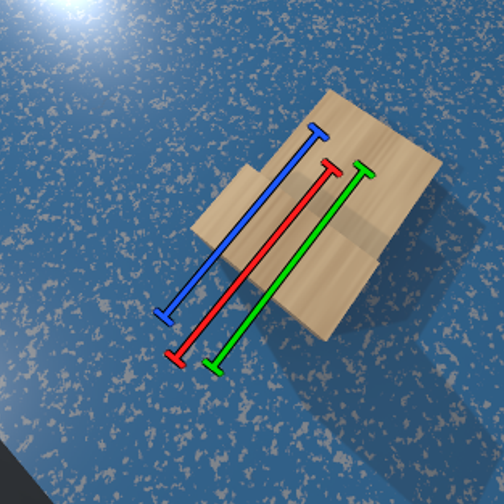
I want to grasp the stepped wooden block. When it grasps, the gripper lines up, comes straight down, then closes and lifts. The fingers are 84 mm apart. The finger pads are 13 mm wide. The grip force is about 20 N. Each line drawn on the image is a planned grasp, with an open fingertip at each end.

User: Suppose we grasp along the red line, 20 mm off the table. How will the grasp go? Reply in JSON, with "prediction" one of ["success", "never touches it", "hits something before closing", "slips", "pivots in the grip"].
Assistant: {"prediction": "success"}
